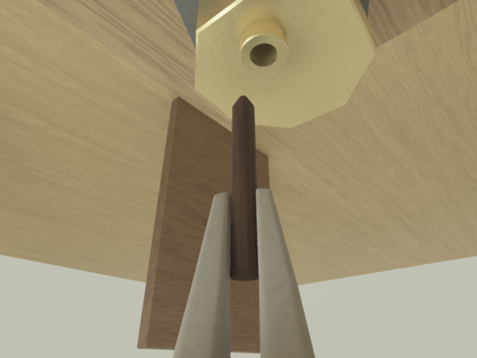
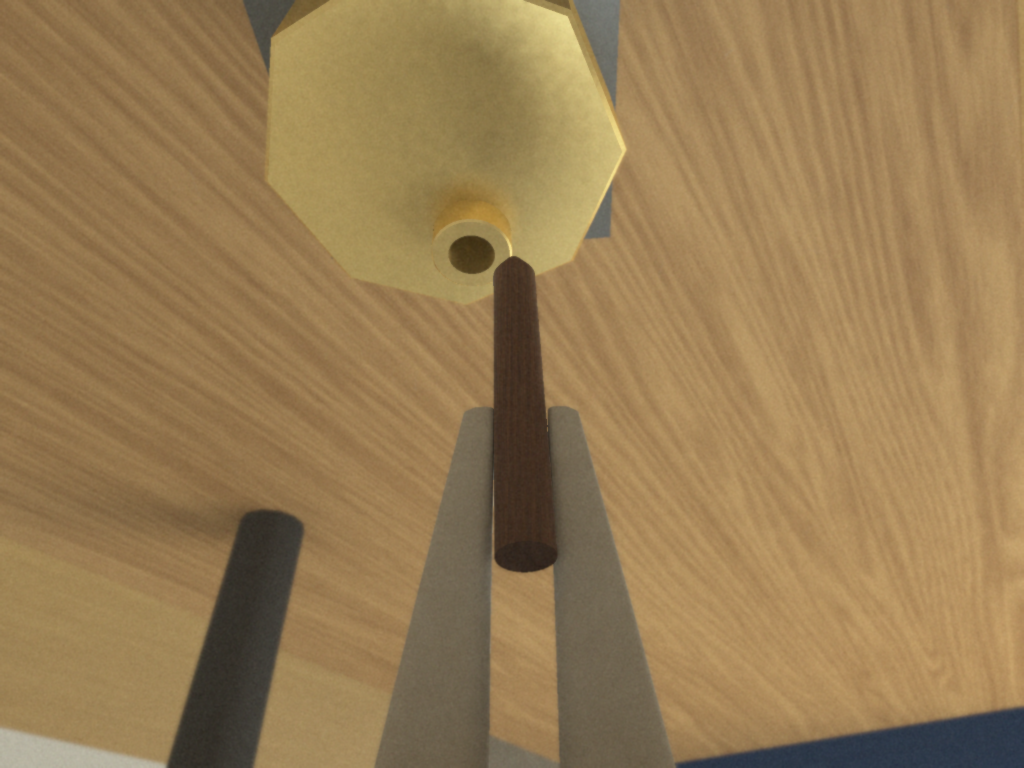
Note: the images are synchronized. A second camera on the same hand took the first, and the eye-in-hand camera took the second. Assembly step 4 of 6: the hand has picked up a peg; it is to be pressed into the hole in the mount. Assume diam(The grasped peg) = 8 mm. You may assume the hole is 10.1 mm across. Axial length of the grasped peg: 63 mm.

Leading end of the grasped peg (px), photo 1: (243, 98)
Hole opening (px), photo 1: (263, 55)
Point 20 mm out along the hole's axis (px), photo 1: (265, 97)
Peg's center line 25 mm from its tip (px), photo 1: (243, 156)
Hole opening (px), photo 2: (471, 255)
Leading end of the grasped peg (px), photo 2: (513, 262)
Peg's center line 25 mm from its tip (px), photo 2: (517, 349)
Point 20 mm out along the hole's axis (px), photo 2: (469, 316)
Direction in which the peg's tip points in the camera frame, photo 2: [-0.02, -0.72, 0.70]
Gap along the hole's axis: 12.4 mm
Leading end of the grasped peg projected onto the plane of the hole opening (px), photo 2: (512, 226)
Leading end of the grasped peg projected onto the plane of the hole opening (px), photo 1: (243, 74)
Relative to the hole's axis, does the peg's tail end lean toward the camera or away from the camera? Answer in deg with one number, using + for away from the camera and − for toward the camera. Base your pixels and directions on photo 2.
-1
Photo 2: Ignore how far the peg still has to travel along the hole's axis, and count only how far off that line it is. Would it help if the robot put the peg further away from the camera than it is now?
Yes
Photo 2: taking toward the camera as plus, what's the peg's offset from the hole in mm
+7.2 mm
